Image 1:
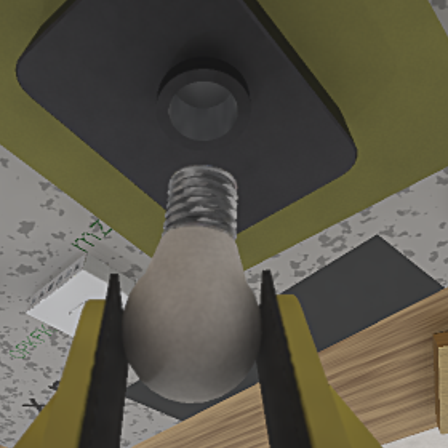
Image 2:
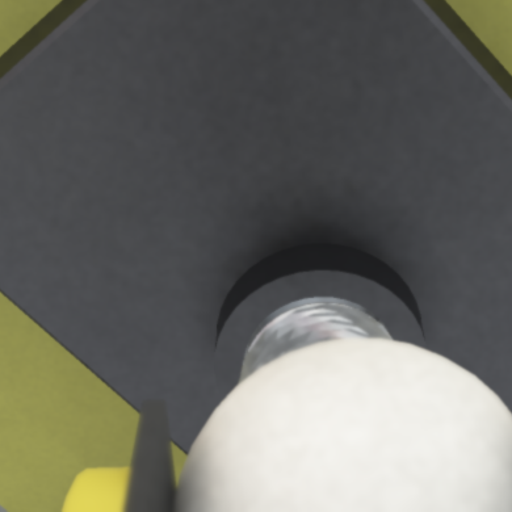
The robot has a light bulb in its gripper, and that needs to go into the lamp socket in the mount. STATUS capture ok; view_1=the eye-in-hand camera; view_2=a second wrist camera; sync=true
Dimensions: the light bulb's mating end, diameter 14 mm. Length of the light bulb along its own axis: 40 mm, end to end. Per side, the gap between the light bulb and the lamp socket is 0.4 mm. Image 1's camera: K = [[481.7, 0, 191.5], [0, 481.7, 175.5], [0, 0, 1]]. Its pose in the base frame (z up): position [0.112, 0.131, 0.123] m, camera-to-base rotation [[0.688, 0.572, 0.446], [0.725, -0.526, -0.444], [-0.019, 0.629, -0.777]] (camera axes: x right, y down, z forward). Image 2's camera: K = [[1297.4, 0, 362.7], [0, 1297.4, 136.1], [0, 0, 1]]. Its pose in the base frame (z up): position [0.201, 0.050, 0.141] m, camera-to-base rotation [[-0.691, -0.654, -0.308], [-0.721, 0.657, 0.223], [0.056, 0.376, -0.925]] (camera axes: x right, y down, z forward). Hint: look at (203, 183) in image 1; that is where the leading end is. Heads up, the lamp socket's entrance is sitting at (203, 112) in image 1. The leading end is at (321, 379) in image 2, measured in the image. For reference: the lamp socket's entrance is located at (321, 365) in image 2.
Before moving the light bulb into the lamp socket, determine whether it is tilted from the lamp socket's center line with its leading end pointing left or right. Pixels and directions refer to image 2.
left
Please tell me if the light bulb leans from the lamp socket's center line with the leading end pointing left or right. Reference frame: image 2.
left
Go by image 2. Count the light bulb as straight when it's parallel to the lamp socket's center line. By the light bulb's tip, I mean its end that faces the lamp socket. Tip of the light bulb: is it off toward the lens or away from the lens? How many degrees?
Away from the lens, 14°
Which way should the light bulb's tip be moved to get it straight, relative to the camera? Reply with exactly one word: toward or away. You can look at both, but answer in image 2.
toward
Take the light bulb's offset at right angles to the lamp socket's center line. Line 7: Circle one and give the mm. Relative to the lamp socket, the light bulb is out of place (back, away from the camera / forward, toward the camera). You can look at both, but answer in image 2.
Forward, toward the camera, 8 mm
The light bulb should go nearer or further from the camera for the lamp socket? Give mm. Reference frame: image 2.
Further, 8 mm.
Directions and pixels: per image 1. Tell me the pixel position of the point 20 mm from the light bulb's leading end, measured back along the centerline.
(195, 276)
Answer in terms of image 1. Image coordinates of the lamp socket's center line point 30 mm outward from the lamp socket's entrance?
(203, 208)
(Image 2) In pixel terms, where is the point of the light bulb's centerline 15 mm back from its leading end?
(339, 446)
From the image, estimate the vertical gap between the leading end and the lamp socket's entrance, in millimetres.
15
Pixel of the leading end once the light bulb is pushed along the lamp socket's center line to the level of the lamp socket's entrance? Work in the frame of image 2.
(317, 293)
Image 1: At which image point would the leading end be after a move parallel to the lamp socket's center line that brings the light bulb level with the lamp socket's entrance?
(203, 142)
